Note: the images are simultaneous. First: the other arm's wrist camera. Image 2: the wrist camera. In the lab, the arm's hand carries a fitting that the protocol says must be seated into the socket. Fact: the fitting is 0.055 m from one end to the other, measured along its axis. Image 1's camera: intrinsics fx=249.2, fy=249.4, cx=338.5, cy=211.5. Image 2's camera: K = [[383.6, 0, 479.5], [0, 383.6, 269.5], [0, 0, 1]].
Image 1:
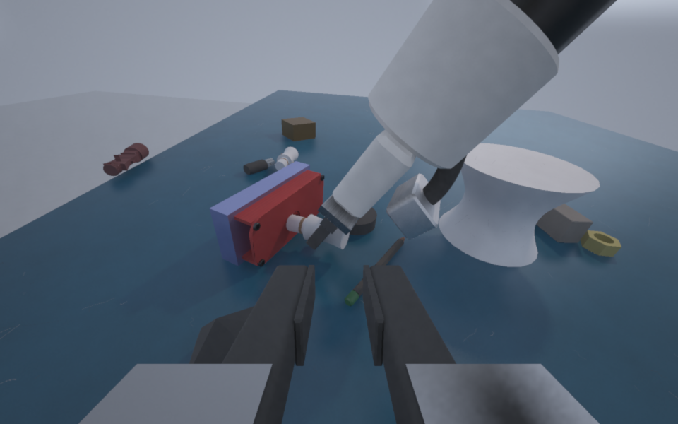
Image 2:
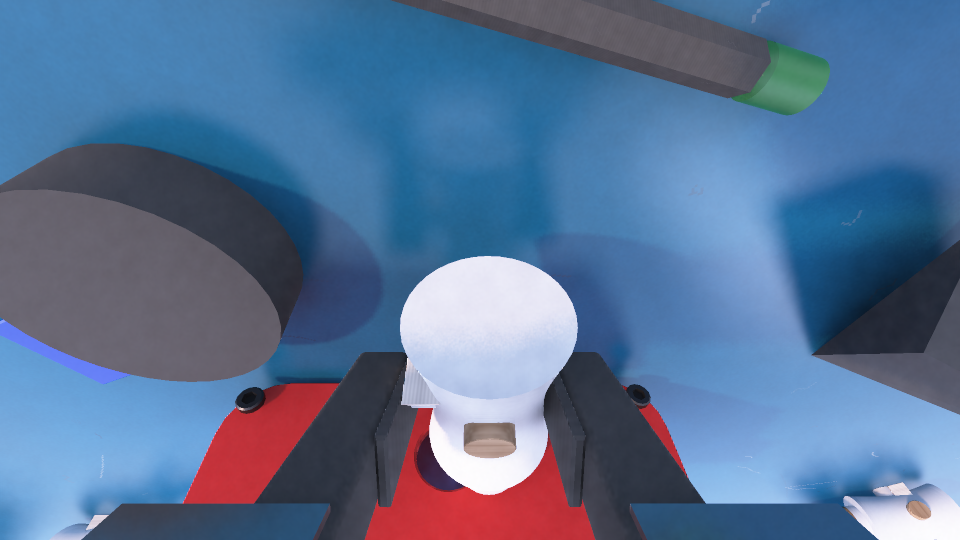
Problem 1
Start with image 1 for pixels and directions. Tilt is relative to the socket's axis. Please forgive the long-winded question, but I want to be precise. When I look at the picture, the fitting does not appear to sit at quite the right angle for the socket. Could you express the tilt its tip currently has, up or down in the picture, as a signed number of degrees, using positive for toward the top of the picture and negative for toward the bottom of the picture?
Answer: -5°
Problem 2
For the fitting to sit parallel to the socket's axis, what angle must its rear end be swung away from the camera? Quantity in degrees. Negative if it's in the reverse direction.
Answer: -2
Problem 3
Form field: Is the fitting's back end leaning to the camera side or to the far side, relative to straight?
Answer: The back end leans 2° to the far side.
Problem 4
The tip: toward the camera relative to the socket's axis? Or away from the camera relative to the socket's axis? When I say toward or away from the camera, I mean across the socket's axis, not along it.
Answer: toward
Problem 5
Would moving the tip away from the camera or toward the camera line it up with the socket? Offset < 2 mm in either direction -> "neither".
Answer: away
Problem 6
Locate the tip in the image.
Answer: (290, 222)
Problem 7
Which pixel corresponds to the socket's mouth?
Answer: (295, 219)
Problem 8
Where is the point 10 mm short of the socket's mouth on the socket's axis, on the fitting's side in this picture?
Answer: (304, 222)
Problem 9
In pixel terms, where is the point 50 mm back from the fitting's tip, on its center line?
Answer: (340, 234)
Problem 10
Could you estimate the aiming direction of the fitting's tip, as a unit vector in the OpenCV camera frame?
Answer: [-0.93, -0.21, 0.29]
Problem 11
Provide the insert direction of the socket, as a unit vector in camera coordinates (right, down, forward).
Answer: [-0.90, -0.29, 0.33]
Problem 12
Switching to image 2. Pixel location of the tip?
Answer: (488, 459)
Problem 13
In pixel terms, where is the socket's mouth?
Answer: (449, 453)
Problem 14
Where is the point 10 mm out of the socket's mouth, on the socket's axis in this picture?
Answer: (450, 434)
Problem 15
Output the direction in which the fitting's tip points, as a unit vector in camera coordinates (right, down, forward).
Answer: [0.02, 0.70, 0.71]
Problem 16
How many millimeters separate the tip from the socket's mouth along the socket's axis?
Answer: 1 mm
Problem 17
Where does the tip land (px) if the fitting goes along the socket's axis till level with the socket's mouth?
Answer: (488, 460)
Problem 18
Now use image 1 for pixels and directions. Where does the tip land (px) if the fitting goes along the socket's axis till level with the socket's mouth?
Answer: (289, 222)
